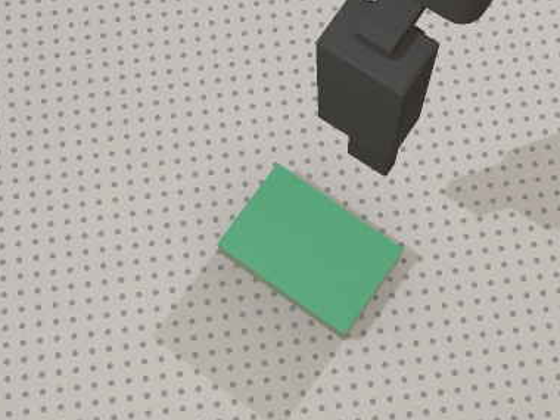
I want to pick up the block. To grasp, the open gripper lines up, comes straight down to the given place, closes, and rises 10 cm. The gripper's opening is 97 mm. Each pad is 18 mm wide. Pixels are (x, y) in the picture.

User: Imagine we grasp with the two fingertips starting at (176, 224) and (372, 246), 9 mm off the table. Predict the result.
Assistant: A finger hits the block on the way in.
